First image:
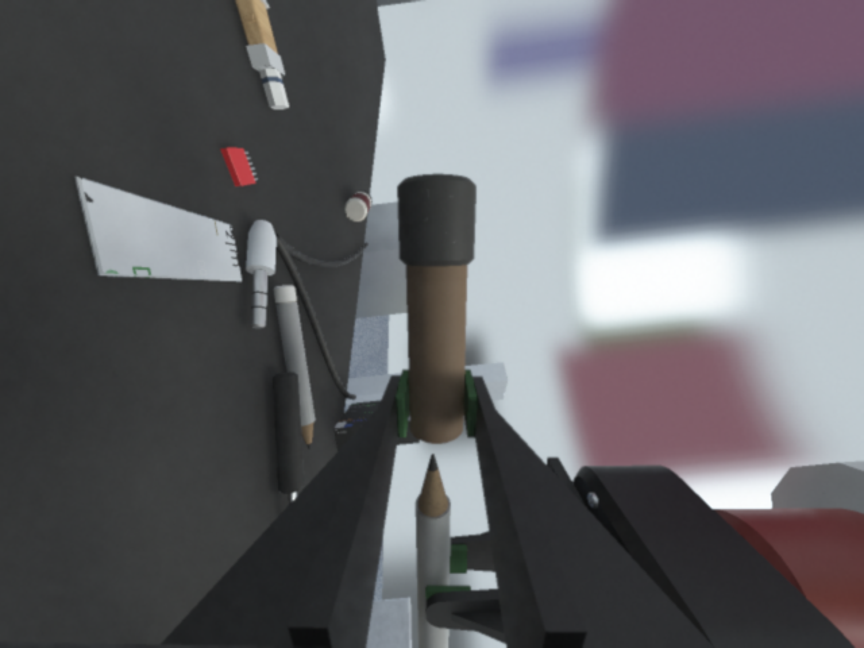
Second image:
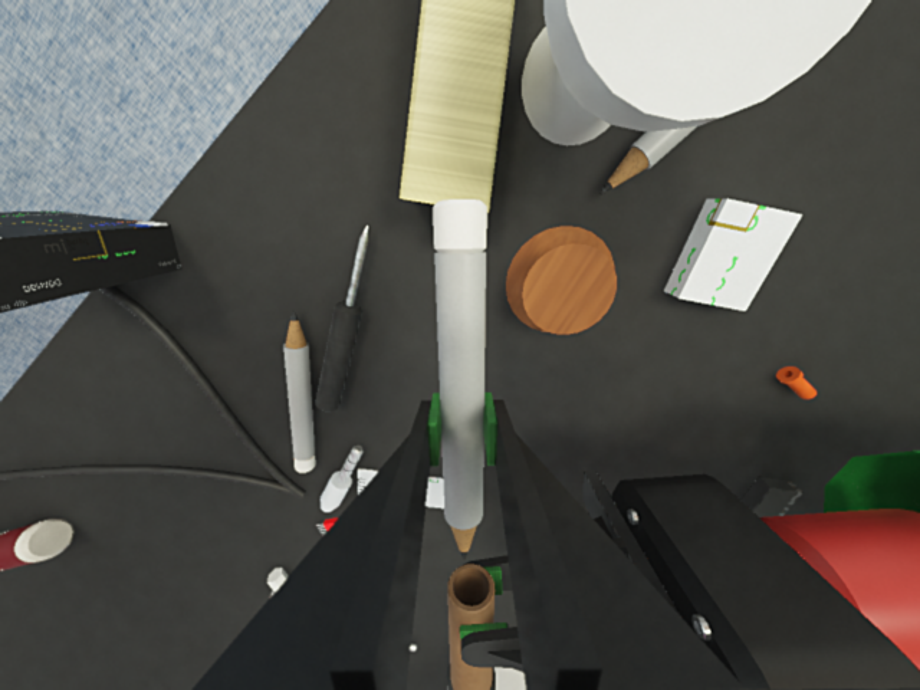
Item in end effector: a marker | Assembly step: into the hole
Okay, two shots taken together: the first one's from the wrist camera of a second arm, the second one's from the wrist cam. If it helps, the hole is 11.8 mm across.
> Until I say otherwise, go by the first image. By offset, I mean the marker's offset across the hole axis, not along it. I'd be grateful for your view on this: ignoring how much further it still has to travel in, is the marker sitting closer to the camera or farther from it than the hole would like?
farther
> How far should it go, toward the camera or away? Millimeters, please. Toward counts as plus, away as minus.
+2.1 mm
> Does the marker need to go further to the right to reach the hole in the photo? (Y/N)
Y
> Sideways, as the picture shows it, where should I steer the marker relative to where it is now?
Further right
